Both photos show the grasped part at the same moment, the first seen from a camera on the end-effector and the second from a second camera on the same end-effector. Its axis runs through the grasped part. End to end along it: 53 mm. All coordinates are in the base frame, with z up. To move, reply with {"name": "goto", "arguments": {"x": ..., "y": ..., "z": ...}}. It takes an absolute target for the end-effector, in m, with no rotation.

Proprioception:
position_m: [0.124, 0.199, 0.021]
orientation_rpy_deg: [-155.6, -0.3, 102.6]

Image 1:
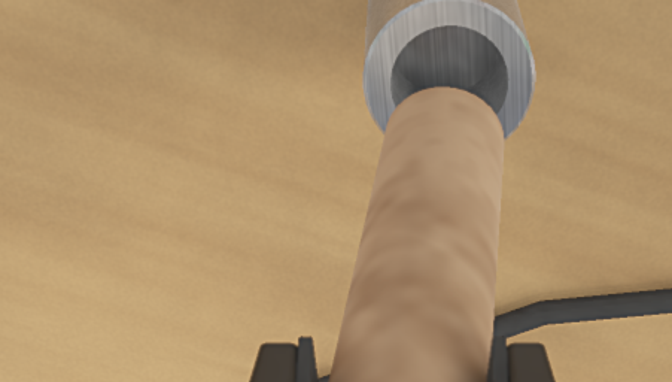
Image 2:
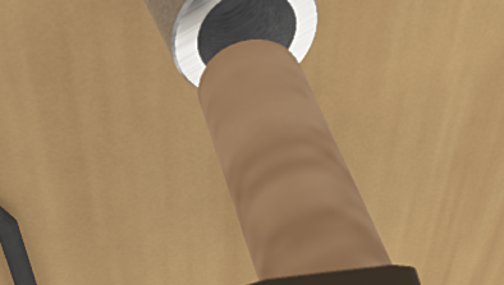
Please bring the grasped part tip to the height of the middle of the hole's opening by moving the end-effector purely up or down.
{"name": "goto", "arguments": {"x": 0.124, "y": 0.199, "z": 0.011}}
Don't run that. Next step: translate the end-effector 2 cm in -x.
{"name": "goto", "arguments": {"x": 0.104, "y": 0.199, "z": 0.021}}
